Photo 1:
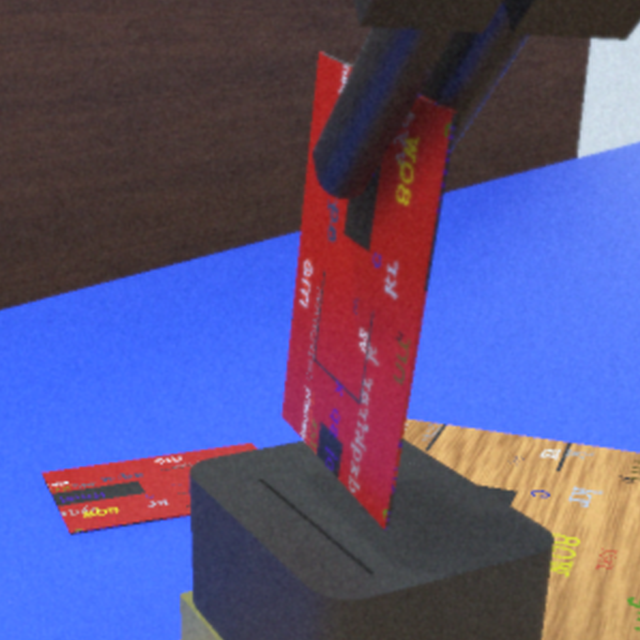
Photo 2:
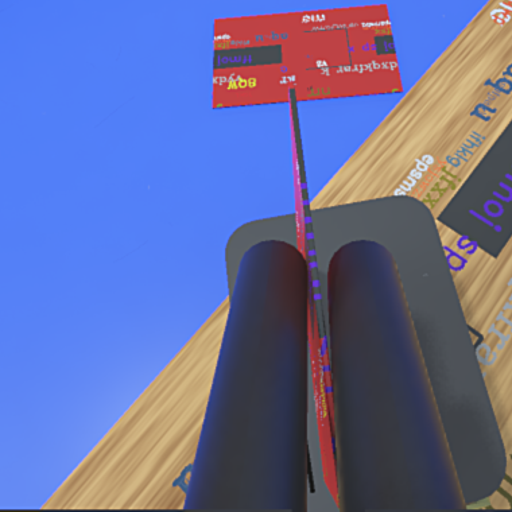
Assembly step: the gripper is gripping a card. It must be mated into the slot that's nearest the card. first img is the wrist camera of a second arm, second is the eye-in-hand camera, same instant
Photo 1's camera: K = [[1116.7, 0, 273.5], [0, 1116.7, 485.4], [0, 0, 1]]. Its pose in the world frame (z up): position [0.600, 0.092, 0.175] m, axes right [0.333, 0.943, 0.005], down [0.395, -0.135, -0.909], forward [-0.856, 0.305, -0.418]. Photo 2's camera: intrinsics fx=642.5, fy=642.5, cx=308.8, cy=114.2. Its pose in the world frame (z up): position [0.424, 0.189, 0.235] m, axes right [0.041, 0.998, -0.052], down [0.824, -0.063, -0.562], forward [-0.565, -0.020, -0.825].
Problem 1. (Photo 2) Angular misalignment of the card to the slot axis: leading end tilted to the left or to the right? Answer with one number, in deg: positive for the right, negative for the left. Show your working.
Leading end at (311, 354)
50 mm back along its center line: (312, 316)
If it were straight, that would be at (297, 283)
The difference has a component of 14.6 px to the right
At about 5.59 px/mm, that's 14.6 / 5.59 = 2.6 mm
Its tail end leans asin(2.6 / 50) = 3° that way, so its leading end points to the left
So: -3
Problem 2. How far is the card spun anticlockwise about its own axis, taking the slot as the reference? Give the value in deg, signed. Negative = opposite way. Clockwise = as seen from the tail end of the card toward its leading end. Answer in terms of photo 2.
-3
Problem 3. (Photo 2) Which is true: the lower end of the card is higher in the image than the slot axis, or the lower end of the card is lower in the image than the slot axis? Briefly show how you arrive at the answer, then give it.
Leading end at (311, 354), slot at (295, 373)
Gap along the axis ≈ 12.3 mm
Pushed straight in, it lands at (313, 366)
Its miss has a component of 7.3 px toward the top of the picture
Scale that way ≈ 4.04 px/mm
Offset = 7.3 / 4.04 = 1.8 mm
So: higher
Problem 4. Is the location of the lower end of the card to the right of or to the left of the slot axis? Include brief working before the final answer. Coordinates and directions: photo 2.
Leading end at (311, 354), slot at (295, 373)
Gap along the axis ≈ 12.3 mm
Pushed straight in, it lands at (313, 366)
Its miss has a component of 18.8 px to the right
Scale that way ≈ 3.84 px/mm
Offset = 18.8 / 3.84 = 4.9 mm
So: right
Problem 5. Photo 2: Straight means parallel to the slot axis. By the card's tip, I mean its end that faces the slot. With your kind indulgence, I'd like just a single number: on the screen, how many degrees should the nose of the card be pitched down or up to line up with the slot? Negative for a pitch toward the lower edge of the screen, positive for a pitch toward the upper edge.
-7°
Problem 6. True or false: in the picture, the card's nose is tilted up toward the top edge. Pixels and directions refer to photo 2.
True
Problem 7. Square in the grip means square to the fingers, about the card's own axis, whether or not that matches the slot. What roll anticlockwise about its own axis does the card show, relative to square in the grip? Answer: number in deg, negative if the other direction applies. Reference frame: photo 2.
7
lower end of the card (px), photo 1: (330, 468)
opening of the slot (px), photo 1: (311, 522)
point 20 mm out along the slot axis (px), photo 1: (313, 443)
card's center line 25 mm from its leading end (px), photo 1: (343, 369)
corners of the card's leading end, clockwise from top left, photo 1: (283, 419), (287, 419), (385, 526), (381, 527)
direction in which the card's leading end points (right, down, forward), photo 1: [-0.09, 0.86, 0.50]
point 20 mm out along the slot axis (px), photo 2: (289, 354)
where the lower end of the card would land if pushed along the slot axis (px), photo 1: (329, 516)
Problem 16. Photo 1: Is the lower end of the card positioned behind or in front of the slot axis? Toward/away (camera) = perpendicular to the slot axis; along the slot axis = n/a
behind
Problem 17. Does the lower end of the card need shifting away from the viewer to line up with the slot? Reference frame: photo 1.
no
